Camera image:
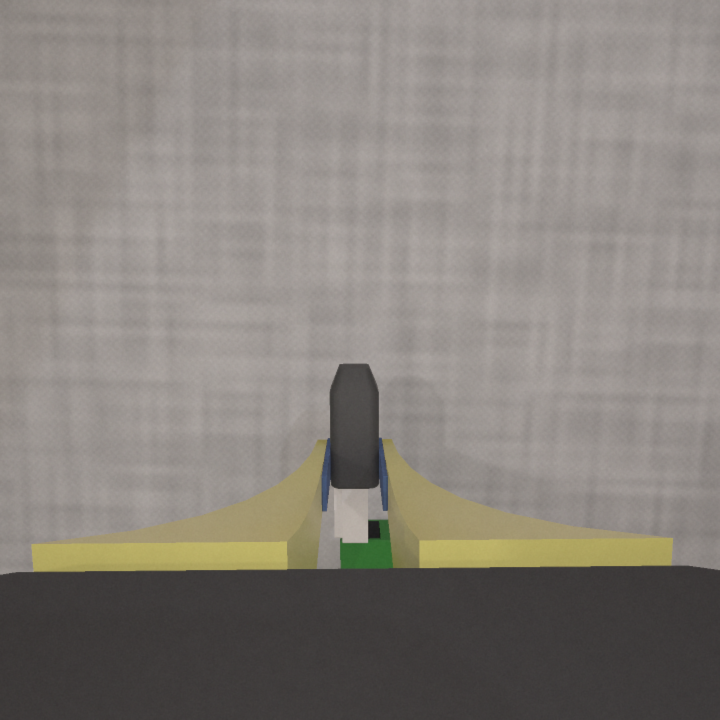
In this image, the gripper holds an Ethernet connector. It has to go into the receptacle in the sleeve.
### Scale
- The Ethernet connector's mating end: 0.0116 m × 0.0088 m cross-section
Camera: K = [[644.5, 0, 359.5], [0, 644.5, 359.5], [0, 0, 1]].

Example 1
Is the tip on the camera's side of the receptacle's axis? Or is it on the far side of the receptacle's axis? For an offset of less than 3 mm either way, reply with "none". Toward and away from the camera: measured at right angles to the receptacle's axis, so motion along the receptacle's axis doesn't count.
camera's side

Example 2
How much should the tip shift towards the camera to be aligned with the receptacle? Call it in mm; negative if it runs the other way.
-4

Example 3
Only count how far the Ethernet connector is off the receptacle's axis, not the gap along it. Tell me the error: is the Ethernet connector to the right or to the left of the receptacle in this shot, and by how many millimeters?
To the left, 3 millimeters

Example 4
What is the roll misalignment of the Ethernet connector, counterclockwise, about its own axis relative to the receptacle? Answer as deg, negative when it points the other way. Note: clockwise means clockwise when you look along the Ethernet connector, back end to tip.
0.0

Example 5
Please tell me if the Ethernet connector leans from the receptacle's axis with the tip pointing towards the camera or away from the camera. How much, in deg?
0.1° away
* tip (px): (355, 534)
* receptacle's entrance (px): (366, 529)
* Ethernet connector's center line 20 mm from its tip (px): (354, 462)
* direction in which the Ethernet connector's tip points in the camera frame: [0.01, 0.99, 0.14]
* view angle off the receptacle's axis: 67.4°

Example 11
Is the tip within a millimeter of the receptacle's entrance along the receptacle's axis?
yes
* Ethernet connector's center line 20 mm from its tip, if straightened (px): (354, 462)
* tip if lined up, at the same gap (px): (366, 528)
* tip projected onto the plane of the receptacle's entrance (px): (355, 534)
